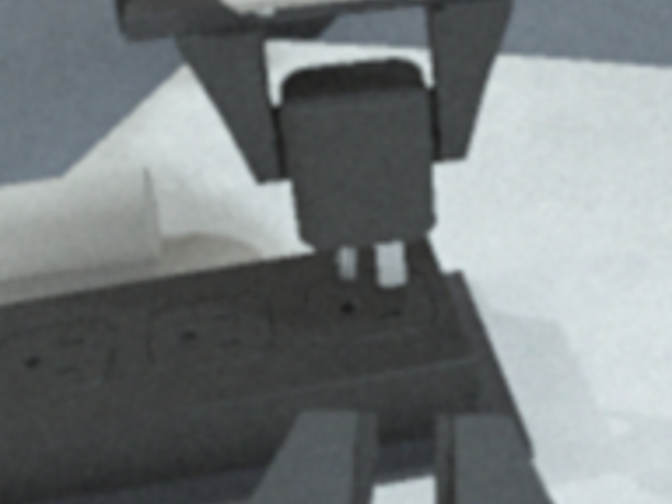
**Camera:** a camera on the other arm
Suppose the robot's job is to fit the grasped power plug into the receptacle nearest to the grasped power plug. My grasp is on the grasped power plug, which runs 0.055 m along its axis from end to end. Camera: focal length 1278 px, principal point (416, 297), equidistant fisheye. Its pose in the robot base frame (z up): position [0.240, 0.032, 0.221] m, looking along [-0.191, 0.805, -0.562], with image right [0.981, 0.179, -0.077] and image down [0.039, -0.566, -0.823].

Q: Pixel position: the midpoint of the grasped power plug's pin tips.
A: (371, 272)
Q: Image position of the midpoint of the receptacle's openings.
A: (369, 303)
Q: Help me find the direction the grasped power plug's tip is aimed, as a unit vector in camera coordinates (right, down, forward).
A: [0.07, 0.82, 0.57]
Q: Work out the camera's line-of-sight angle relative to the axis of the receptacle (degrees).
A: 56
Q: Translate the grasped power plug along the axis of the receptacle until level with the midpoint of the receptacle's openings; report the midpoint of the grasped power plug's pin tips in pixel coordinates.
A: (376, 311)
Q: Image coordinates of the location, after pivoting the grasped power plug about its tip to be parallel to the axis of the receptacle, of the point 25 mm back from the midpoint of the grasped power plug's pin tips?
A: (362, 190)
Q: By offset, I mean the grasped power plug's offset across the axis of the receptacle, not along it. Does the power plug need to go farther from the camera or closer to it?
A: Farther from the camera, by 4.2 mm.
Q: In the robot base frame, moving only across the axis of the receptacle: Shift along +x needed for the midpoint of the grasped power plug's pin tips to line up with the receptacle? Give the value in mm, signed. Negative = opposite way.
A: -2.5
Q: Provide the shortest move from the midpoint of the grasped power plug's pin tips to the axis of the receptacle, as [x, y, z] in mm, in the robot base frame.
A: [-2.5, 3.6, 0.0]
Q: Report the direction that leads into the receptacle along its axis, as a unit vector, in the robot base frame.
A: [0.00, 0.00, -1.00]
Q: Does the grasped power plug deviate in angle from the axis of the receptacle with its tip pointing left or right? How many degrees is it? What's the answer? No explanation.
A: 0°
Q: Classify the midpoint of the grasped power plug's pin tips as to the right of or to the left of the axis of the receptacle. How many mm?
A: 1.4 mm right
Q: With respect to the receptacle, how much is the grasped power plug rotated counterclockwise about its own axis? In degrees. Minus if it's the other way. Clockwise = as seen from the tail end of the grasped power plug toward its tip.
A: -5
